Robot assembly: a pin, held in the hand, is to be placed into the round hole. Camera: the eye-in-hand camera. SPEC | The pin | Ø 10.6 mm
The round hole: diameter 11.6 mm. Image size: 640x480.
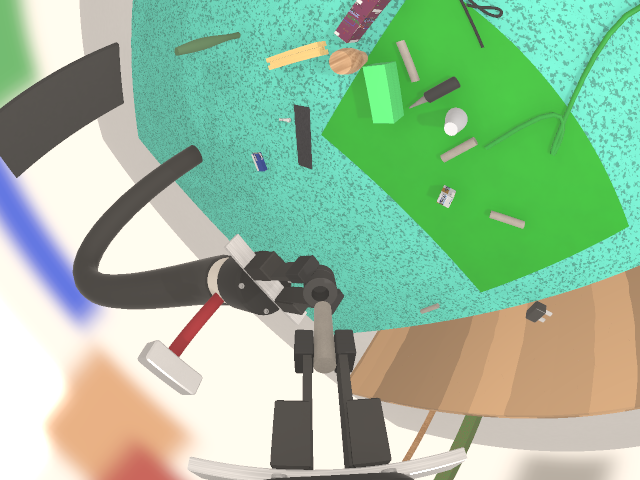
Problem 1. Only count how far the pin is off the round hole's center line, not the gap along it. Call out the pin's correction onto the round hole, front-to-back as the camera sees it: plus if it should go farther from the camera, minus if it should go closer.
-5.0 mm

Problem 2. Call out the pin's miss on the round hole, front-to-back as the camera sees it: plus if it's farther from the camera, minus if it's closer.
+5.0 mm
